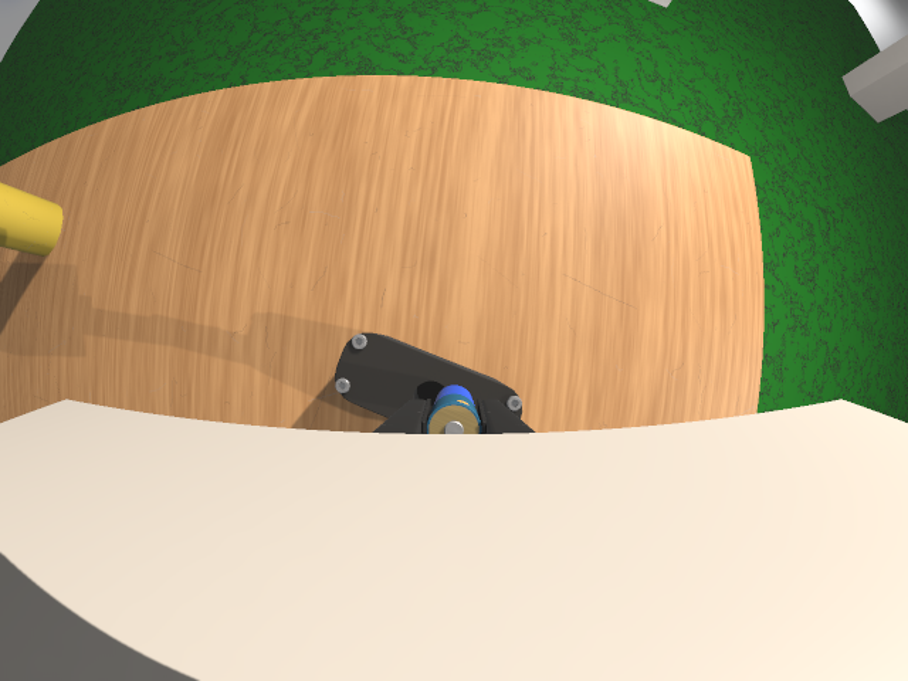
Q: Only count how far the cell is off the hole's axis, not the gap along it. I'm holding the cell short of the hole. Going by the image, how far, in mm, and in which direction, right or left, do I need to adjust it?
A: 9 mm, left
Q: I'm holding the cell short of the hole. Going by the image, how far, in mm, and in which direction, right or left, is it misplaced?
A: 9 mm, right
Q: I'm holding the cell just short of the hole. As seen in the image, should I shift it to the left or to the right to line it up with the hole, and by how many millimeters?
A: To the left, 9 mm
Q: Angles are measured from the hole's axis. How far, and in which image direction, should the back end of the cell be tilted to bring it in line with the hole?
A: 2° to the right
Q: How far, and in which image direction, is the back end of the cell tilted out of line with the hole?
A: 2° to the left
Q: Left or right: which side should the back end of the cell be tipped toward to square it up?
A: Right
